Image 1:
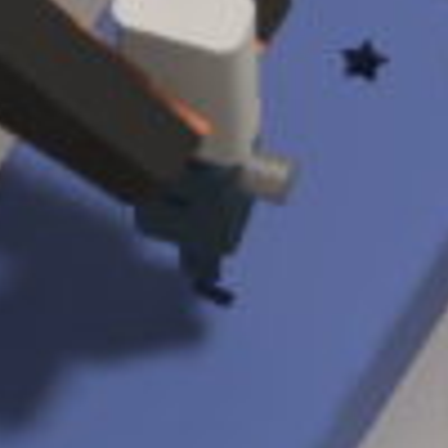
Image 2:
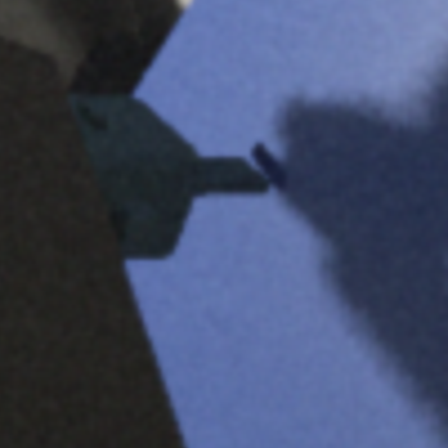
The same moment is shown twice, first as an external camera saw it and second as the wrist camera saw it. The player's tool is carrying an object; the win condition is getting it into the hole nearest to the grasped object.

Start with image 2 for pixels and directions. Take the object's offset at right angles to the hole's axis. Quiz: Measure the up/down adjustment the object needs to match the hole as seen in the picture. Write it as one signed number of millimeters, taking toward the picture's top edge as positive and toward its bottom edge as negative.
+0.8 mm
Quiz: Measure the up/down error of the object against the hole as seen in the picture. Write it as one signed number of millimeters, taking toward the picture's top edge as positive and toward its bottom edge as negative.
-0.8 mm
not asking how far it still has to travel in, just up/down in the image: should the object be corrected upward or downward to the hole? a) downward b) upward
b
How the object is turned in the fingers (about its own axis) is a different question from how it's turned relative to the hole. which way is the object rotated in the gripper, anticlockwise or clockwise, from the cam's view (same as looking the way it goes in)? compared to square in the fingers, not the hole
anticlockwise
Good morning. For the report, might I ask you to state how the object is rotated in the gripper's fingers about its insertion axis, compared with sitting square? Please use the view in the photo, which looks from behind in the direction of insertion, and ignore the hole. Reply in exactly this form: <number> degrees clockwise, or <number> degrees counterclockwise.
13 degrees counterclockwise
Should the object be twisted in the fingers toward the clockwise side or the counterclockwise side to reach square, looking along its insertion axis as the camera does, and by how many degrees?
the clockwise side, 13 degrees
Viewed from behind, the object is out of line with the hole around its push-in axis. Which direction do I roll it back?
Clockwise
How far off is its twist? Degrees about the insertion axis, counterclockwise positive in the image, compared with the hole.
+13
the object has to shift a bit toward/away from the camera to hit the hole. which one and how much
away, 0.7 mm
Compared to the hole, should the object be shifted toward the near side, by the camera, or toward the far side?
Toward the far side, 0.7 mm.
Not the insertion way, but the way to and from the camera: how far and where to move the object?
0.7 mm farther from the camera
